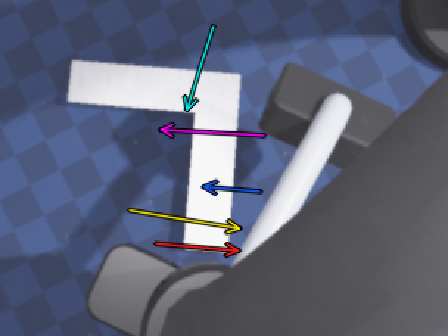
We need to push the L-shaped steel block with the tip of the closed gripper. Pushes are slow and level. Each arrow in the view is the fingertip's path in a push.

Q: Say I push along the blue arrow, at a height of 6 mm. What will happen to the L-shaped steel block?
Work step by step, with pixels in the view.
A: The push goes from [260, 191] to [204, 186].
In the view, it goes mostly left.
The center of mass is at [179, 130].
The push's line passes below the center of mass.
Pushing left, below the center of mass, turns it clockwise.
Answer: It slides, and turns clockwise by about 15° (seen from above).
